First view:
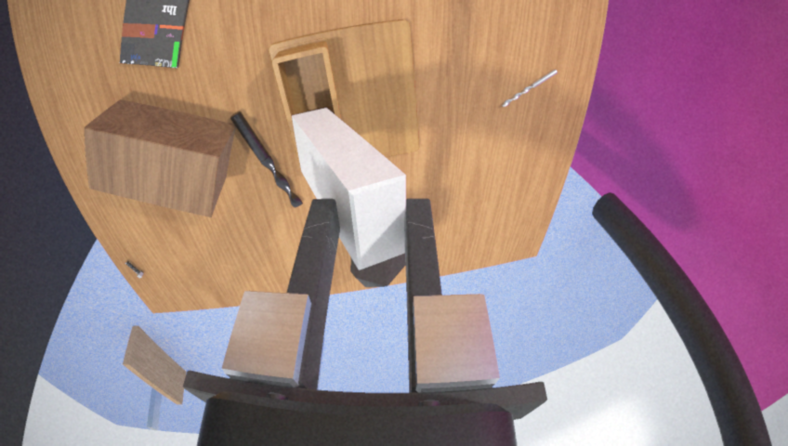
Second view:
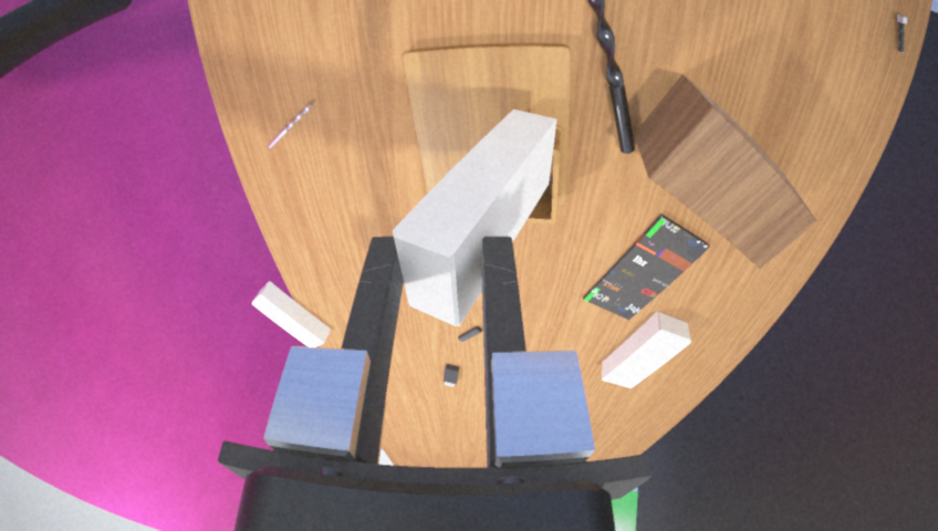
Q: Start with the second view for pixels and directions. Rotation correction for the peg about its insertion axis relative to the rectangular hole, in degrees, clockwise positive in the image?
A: -6
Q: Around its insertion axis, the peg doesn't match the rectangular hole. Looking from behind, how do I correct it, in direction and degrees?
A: Counter-clockwise by 6°
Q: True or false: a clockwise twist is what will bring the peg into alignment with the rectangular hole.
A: False
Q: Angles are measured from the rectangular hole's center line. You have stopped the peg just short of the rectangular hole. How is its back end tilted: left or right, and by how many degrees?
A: Left, 15°
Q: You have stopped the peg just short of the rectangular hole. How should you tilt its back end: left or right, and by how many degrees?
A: Right, 15°
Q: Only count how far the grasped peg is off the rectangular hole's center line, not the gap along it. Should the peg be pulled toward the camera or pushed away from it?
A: pushed
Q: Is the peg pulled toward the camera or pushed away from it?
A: pulled
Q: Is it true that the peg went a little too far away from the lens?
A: No
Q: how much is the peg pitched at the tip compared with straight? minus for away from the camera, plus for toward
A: +4°
